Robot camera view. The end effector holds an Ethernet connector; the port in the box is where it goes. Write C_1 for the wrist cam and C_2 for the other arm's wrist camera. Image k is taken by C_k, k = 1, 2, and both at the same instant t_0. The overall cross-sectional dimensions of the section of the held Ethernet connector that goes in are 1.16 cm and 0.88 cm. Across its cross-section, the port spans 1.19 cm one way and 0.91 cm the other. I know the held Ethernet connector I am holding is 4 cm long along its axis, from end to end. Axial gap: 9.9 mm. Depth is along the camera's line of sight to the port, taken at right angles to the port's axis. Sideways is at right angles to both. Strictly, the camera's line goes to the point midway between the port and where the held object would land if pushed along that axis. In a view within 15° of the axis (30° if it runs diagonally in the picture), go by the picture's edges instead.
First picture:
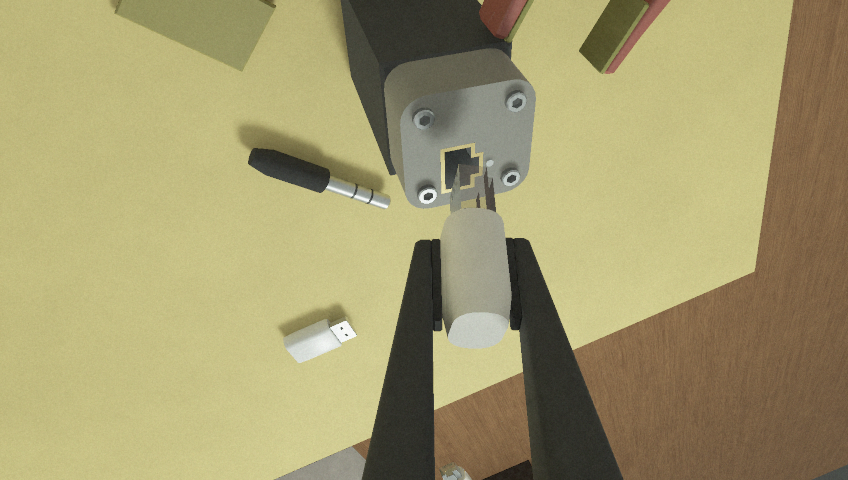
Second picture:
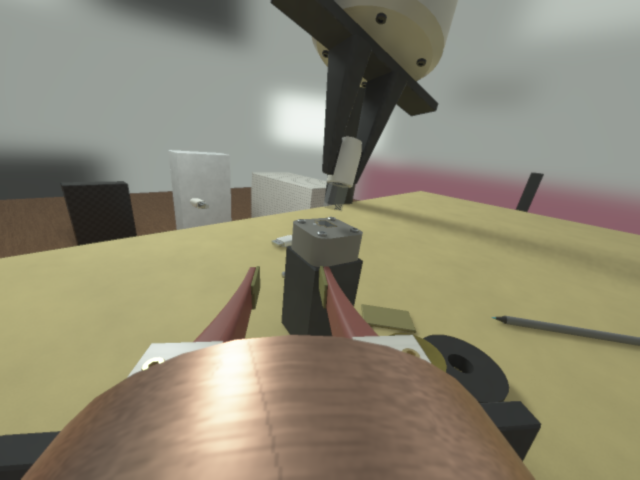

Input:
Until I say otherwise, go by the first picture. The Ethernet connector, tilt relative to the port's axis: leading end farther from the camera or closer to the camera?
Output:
closer
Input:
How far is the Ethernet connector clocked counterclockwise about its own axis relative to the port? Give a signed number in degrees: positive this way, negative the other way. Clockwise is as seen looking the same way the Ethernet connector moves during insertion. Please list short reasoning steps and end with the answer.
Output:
Across its leading end, its midline runs from (449, 180) to (485, 183)
Matched to the port, that would run from (449, 182) to (486, 181)
So it's rolled about 10° clockwise
So: -10
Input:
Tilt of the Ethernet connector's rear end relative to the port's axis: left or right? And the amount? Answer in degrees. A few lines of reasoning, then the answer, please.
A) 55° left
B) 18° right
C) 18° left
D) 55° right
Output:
Leading end at (467, 181)
30 mm back along its center line: (474, 287)
If it were straight, that would be at (514, 268)
The difference has a component of 44.3 px left
At about 4.87 px/mm, that's 44.3 / 4.87 = 9.1 mm
Its rear end leans asin(9.1 / 30) = 18° that way, so its leading end points right
So: C
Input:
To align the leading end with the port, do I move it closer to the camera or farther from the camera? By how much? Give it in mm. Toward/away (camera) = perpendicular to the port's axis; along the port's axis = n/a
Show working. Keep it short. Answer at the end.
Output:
The first picture: leading end at (467, 181), port at (457, 168)
The second picture: leading end at (332, 209), port at (326, 223)
Let g be the gap along the axis, d the offset away from the first picture's camera, and s the offset to the right in the first picture
s ≈ 0.6 mm
In the first picture it looks 3.8 mm out along the axis: 0.65 g + 0.76 d = 3.8
In the second picture it looks 8.8 mm out along the axis: 0.96 g + 0.15 d - 0.25 s = 8.8
Solving: g = 9.9 mm, d = -3.4 mm
So: farther, 3.4 mm
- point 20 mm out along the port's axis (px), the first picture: (484, 218)
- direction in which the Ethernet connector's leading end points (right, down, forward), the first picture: [0.00, -0.79, 0.61]
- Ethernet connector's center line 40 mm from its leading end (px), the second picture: (350, 141)
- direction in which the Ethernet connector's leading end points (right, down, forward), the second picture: [-0.25, 0.96, 0.10]
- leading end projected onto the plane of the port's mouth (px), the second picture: (330, 225)
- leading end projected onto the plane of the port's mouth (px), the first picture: (454, 158)
